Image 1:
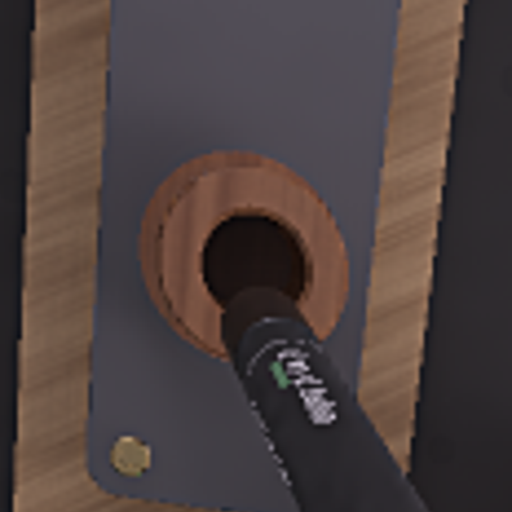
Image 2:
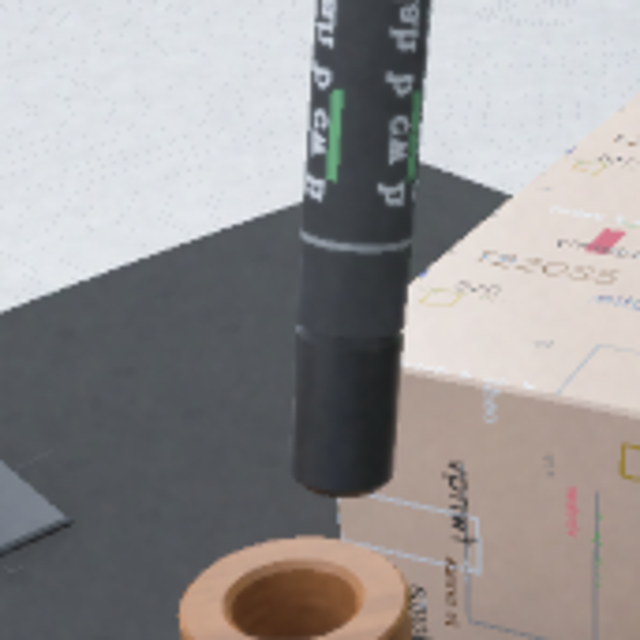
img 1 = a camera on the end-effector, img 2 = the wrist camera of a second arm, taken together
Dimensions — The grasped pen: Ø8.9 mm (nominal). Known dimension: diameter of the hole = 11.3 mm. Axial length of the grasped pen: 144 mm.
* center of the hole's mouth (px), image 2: (293, 599)
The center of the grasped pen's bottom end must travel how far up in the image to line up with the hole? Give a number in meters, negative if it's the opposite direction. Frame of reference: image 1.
0.0054
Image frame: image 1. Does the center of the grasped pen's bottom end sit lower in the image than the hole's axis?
yes
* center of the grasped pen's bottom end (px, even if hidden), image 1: (261, 327)
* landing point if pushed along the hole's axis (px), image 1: (256, 321)
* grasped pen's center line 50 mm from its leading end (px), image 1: (347, 484)
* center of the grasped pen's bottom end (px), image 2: (340, 481)
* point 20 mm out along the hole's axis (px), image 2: (270, 399)
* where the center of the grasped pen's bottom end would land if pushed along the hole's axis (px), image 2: (349, 581)
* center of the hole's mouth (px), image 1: (254, 268)
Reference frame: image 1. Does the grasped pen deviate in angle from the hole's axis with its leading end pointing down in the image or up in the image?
up
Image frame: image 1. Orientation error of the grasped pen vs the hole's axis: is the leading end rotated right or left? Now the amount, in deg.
left, 4°
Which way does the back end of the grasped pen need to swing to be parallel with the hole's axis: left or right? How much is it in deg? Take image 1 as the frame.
left, 4°
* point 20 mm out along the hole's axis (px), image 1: (264, 277)
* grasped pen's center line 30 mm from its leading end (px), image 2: (364, 136)
